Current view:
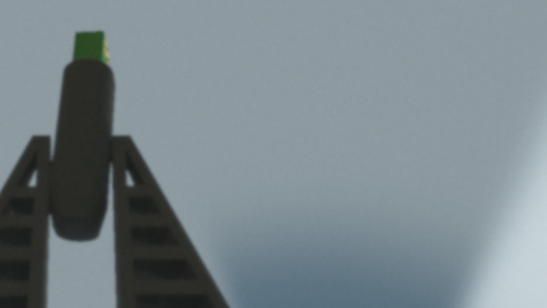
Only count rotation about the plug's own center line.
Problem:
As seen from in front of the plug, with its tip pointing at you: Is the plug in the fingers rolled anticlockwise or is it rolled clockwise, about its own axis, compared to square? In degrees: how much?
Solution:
9° clockwise
